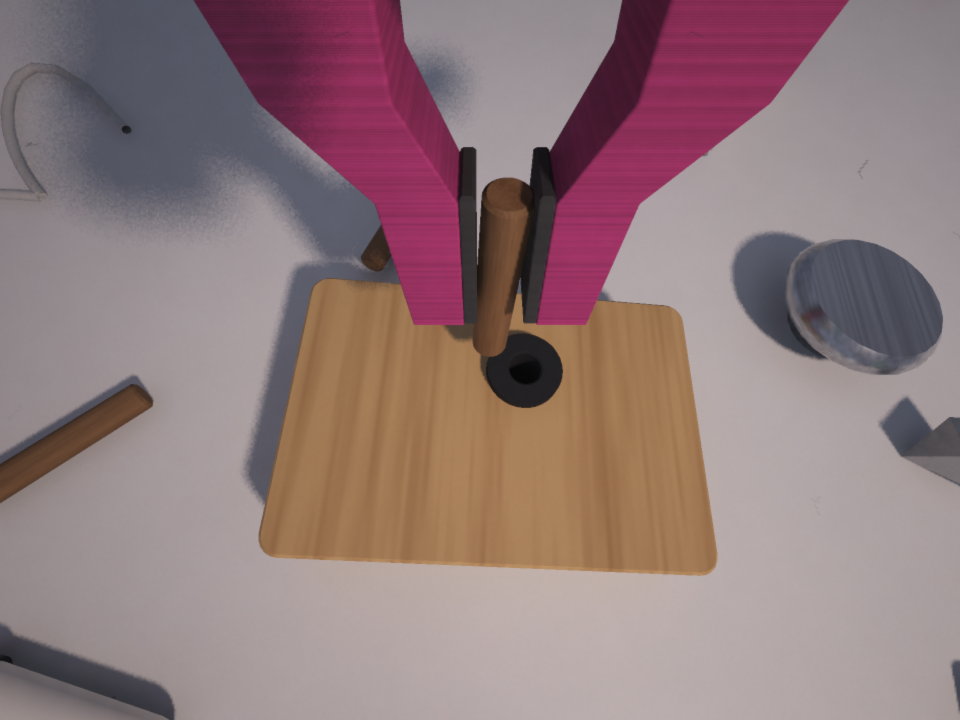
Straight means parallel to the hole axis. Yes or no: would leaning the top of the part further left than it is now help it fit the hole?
no
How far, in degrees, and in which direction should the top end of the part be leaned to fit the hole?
3° to the right
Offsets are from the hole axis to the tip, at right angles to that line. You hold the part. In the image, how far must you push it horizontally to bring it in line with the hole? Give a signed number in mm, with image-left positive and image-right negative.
-10 mm
